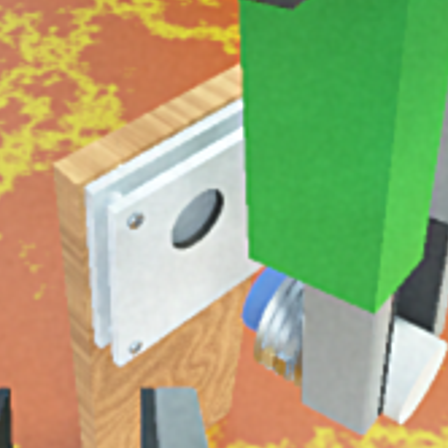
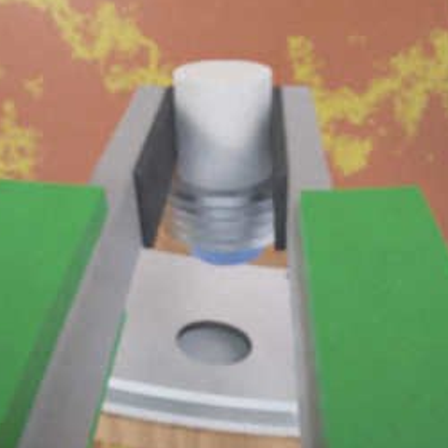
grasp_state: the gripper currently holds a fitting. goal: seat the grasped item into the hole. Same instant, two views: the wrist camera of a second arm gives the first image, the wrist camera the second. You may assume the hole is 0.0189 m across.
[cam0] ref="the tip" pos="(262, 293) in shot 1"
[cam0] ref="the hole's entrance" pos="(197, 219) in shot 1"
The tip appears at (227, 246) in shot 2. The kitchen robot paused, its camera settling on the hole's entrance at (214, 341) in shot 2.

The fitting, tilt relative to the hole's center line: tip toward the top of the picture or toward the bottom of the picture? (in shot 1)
down
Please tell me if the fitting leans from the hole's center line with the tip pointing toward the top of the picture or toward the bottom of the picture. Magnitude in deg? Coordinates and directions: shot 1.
down, 10°
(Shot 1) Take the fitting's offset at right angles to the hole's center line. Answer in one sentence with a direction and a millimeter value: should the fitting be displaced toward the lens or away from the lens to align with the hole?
It should be displaced 6 mm toward the lens.
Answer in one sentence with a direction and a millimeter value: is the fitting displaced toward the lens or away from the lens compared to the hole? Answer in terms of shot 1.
It is displaced 6 mm away from the lens.
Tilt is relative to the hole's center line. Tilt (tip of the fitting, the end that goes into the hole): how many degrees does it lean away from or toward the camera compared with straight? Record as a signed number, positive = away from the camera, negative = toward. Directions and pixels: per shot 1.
-2°
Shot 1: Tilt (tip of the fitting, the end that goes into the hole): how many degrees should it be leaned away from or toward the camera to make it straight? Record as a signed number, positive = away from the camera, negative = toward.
2°
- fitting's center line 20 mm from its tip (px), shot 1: (331, 331)
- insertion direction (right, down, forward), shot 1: [-0.65, -0.58, 0.49]
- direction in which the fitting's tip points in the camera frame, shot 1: [-0.76, -0.45, 0.47]
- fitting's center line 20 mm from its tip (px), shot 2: (224, 173)
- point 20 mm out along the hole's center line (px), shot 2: (224, 277)
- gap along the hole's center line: 24 mm
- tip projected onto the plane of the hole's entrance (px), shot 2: (215, 324)
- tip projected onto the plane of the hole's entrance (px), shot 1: (196, 239)
